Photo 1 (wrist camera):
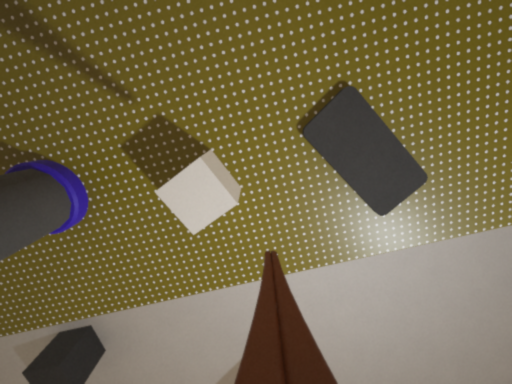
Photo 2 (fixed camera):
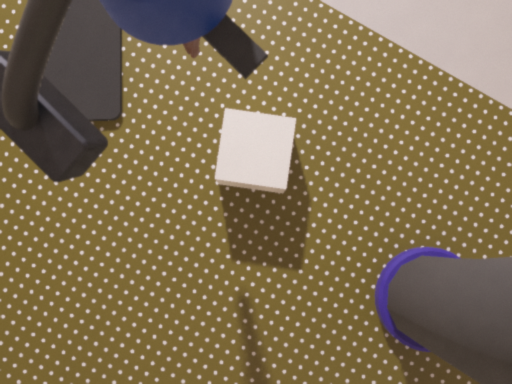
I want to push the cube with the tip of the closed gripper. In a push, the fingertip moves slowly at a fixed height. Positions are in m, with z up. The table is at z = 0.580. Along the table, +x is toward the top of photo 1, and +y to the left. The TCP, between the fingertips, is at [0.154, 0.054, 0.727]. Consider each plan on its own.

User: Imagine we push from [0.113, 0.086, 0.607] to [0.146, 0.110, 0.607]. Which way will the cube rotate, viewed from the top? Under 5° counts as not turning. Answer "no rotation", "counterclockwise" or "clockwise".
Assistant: no rotation

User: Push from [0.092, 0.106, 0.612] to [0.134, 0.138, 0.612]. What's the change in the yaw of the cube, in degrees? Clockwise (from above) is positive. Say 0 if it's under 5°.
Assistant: 18

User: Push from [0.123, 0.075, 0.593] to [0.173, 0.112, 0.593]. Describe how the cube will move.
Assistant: It slides, and turns counterclockwise by about 25° (seen from above).

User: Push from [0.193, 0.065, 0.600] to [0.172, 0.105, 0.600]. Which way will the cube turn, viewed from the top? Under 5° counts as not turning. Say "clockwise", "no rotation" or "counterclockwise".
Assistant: no rotation

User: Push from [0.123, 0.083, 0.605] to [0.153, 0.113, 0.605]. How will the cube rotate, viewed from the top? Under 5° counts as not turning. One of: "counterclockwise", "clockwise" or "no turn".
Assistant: no turn

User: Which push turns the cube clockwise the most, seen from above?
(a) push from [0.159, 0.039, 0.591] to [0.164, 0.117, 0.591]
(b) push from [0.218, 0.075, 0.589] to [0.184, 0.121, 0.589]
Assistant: (a)

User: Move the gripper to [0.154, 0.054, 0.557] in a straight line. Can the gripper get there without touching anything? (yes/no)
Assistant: no

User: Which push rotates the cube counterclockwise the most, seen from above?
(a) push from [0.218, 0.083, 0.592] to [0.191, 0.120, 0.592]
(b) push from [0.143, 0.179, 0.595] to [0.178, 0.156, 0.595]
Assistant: (a)
